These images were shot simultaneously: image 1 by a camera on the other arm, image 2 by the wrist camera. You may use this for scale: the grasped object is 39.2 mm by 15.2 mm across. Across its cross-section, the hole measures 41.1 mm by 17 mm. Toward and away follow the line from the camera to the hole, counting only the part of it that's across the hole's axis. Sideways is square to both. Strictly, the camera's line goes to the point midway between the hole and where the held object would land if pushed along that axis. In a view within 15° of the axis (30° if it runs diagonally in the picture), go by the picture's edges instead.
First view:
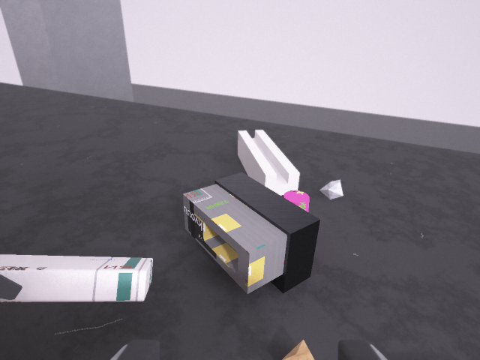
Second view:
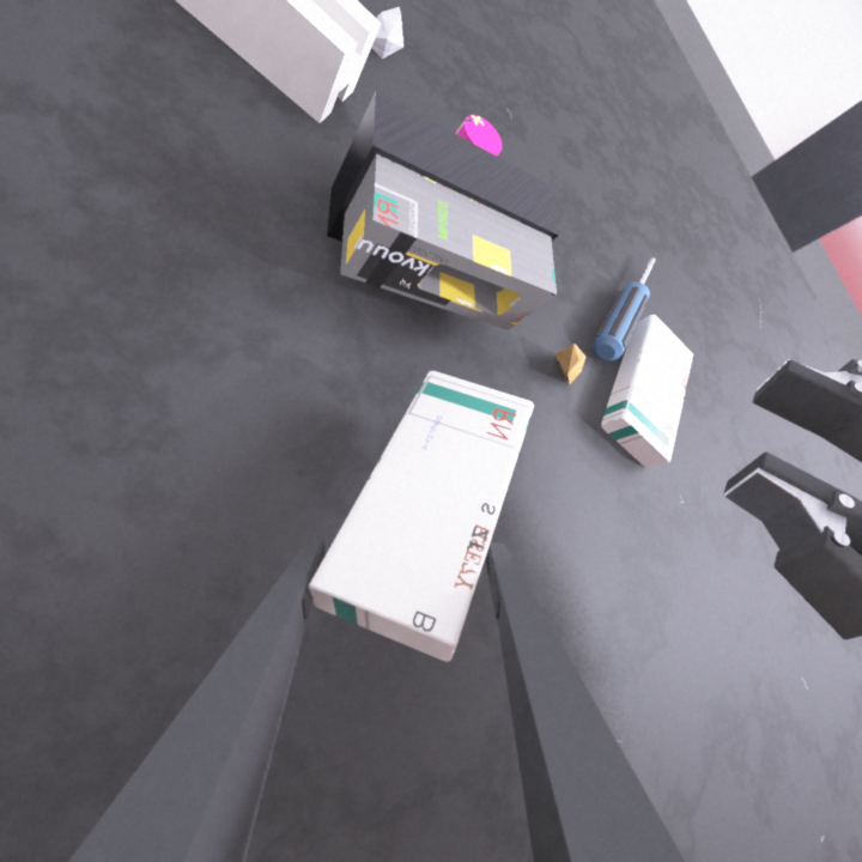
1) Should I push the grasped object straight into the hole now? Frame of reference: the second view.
Not yet. Swing the grasped object's back end 18 degrees right and 24 degrees to the far side, pivoting on its tip. Twist it 29 degrees clockwise, as seen from its back end. Move the grasped object 1.1 mm left. Then push it straight in.
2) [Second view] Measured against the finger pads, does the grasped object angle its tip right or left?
right
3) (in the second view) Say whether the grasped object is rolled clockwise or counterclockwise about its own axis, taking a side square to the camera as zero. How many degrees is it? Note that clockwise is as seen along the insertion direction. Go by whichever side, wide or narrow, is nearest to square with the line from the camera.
8 degrees counterclockwise
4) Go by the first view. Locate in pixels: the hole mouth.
(219, 246)
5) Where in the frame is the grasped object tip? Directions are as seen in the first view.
(149, 277)
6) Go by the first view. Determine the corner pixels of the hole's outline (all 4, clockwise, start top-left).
(202, 220), (238, 253), (237, 275), (203, 240)
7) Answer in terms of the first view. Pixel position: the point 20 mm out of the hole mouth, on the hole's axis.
(191, 258)
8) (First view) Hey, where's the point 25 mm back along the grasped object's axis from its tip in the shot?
(100, 276)
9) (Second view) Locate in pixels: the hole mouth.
(471, 291)
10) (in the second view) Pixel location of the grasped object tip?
(477, 399)
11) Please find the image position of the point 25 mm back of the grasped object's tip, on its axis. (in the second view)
(456, 449)
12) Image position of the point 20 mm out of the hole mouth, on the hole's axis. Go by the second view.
(472, 335)
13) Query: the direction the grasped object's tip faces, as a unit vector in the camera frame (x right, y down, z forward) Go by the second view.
[0.35, -0.70, 0.62]
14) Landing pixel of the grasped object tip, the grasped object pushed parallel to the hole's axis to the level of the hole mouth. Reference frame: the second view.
(473, 291)
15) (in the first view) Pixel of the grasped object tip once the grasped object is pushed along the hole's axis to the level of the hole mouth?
(220, 246)
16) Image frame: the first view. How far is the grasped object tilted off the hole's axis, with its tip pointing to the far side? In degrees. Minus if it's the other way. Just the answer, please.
-16
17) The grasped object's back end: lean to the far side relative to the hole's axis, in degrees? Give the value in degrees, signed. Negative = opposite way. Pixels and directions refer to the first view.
16
